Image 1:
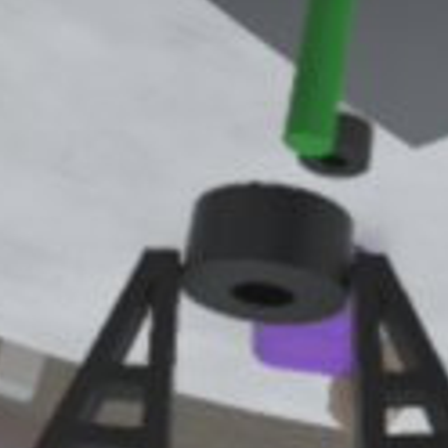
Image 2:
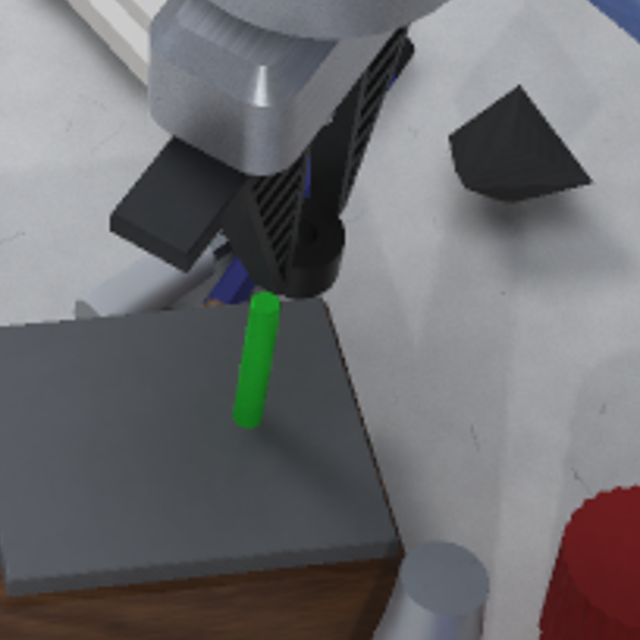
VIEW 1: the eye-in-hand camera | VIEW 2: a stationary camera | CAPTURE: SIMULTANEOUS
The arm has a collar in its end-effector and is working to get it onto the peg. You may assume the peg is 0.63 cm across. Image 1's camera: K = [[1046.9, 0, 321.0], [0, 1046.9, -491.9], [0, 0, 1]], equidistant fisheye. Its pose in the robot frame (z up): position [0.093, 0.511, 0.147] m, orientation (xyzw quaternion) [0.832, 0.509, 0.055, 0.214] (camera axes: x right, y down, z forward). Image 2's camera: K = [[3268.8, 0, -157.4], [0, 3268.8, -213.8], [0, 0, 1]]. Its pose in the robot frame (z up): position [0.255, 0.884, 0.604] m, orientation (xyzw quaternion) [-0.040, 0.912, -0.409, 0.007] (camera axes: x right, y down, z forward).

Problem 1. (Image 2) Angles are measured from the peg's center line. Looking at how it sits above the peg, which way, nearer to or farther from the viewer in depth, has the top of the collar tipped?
Toward the viewer
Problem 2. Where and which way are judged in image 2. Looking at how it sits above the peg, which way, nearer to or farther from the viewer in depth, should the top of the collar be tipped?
Away from the viewer
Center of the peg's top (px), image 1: (306, 145)
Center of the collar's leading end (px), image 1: (273, 218)
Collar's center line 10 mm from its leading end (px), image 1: (263, 292)
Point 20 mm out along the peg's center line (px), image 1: (282, 284)
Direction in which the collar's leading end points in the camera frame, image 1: [0.08, -0.39, 0.92]
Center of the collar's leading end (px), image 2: (294, 263)
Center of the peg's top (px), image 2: (266, 302)
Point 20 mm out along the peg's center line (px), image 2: (277, 239)
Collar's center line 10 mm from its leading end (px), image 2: (299, 233)
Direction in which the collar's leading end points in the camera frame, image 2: [-0.02, 0.71, 0.70]
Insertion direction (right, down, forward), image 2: [-0.02, 0.75, 0.67]
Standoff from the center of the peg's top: 13.0 mm
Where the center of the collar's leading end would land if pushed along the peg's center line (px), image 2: (287, 304)
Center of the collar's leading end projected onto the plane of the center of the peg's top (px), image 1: (290, 128)
